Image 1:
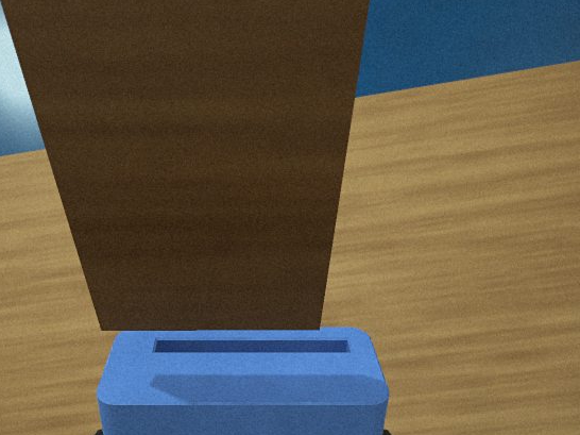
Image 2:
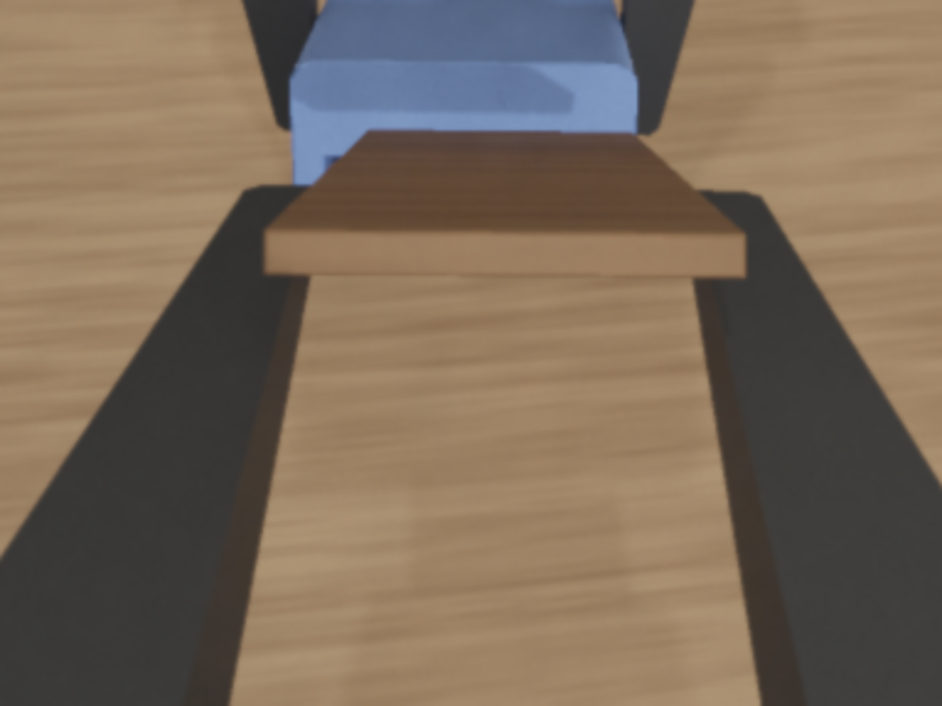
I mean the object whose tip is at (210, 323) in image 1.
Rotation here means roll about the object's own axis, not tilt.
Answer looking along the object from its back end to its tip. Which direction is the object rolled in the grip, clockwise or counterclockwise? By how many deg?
counterclockwise, 0.1°
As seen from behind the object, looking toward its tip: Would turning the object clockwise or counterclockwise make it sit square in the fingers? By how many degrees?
clockwise, 0.1°
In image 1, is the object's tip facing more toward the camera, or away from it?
away
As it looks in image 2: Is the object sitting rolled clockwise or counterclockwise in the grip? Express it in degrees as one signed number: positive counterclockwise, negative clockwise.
0.1
